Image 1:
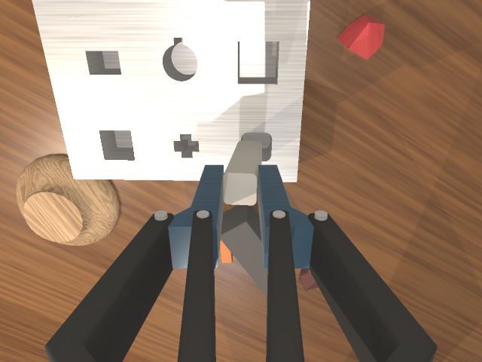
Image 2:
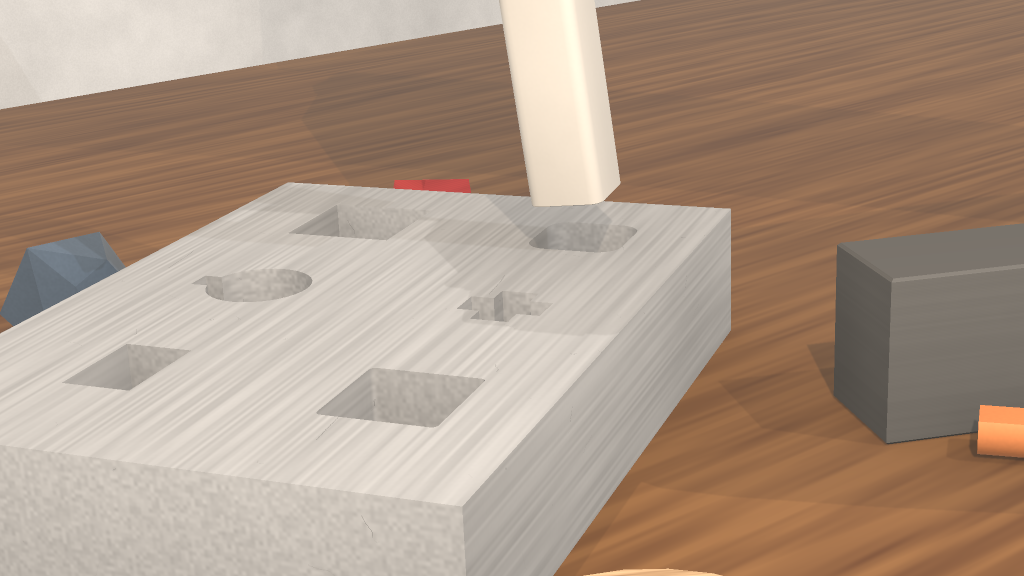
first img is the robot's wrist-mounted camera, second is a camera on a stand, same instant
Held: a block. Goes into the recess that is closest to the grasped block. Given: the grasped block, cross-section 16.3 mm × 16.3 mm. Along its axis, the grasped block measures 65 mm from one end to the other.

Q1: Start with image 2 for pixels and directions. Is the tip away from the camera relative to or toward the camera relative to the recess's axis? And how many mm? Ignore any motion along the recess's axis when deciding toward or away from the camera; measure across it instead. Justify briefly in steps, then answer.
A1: Image 2: tip at (576, 194), recess at (583, 236)
Image 1: tip at (249, 153), recess at (256, 147)
Let g be the gap along the axis, d the offset away from image 2's camera, and s the offset to the right in image 2
s ≈ -1.2 mm
In image 2 it looks 9.2 mm out along the axis: 0.96 g + 0.29 d = 9.2
In image 1 it looks -4.5 mm across the axis (right is positive): 0.95 d + 0.31 s = -4.5
Solving: g = 10.9 mm, d = -4.3 mm
So: 4.3 mm toward
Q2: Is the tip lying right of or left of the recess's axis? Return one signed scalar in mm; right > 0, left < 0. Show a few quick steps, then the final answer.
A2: Tip at (576, 194), recess at (583, 236)
Gap along the axis ≈ 10.9 mm
Pushed straight in, it lands at (578, 242)
Its miss has a component of 5.6 px left
Scale that way ≈ 4.57 px/mm
Offset = 5.6 / 4.57 = 1.2 mm
So: -1.2
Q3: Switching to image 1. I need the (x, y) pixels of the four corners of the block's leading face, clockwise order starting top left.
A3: (237, 140), (262, 141), (261, 165), (237, 164)
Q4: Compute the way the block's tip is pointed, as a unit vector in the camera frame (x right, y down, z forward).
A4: [0.09, -0.34, 0.94]
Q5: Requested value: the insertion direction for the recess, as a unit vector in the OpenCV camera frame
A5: [0.04, -0.44, 0.90]
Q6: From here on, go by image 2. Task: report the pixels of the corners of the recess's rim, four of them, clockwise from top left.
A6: (522, 247), (554, 221), (642, 226), (614, 253)
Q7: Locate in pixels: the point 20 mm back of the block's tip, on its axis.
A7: (562, 104)
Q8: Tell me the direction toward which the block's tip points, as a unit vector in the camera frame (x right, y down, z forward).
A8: [0.16, 0.93, 0.32]
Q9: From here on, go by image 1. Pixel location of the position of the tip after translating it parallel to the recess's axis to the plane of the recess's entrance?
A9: (249, 147)
